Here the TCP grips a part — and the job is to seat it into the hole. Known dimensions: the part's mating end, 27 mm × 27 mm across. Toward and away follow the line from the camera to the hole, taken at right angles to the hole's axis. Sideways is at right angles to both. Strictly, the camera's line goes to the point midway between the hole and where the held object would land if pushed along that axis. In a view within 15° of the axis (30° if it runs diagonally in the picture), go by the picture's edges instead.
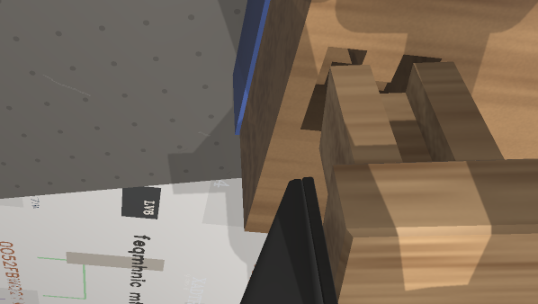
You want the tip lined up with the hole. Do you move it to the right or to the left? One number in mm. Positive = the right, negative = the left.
-2.4

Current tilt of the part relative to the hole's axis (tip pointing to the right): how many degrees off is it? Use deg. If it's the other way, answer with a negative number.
-0.3

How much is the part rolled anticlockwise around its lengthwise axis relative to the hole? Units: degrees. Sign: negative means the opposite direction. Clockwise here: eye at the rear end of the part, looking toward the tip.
9.8

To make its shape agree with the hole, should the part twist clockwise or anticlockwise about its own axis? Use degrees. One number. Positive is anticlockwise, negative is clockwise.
-9.8

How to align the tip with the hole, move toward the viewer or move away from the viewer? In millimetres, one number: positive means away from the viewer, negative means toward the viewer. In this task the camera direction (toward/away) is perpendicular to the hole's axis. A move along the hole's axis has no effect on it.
2.8
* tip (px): [381, 108]
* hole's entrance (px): [366, 96]
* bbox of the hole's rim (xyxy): [300, 47, 441, 137]
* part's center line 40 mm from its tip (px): [429, 254]
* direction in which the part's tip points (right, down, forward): [0.01, -0.69, 0.73]
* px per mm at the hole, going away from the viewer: 2.8
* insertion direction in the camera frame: [0.02, -0.69, 0.73]
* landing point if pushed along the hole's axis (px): [373, 85]
